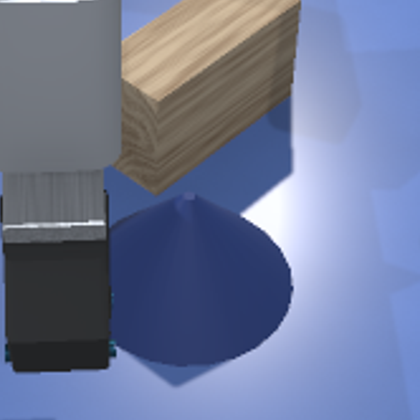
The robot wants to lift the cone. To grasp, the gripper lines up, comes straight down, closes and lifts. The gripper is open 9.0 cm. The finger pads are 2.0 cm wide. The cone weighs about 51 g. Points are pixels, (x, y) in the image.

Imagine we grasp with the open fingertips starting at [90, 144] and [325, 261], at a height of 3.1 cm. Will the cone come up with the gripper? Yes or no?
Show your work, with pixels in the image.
Way in: clear.
The fingers overlap it by 1.0 cm from their tips.
They meet a corner or a slope.
That's too steep for friction to hold.
Answer: No
